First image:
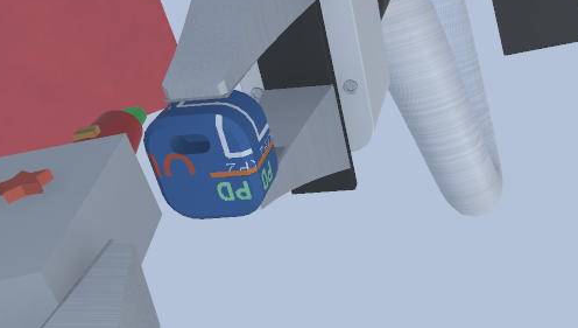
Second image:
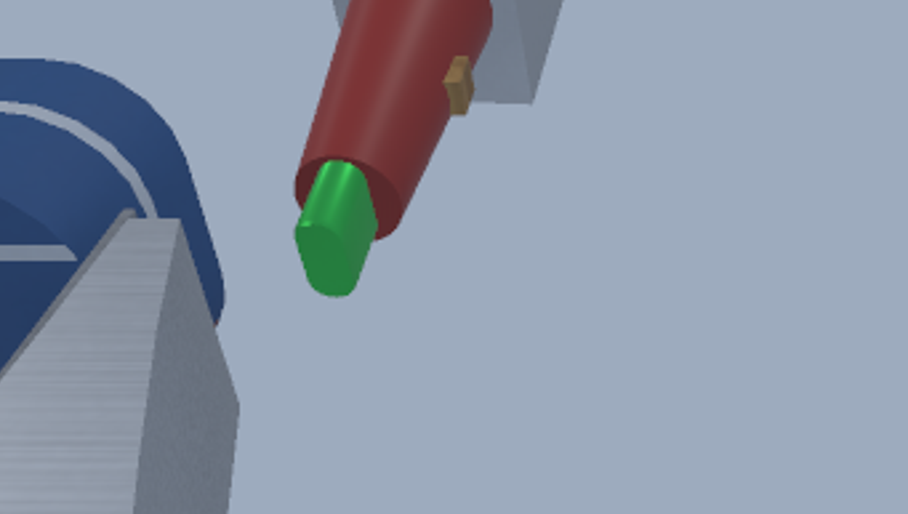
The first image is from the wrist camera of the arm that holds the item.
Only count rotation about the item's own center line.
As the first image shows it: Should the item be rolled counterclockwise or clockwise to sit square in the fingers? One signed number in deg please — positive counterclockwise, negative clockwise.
-8.3
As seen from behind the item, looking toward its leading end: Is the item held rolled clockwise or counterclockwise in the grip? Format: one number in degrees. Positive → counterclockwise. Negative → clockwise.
8.3
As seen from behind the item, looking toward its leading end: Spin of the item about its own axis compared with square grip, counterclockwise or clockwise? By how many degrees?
Counterclockwise, 8.3°
